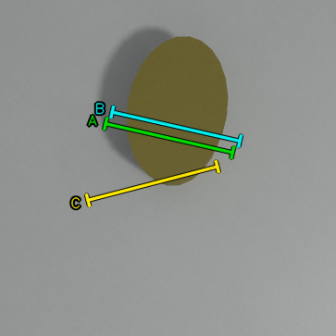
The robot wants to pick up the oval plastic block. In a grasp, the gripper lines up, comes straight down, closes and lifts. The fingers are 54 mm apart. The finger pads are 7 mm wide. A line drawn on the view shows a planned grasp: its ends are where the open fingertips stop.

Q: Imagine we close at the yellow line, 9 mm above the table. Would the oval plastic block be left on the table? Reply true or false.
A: true
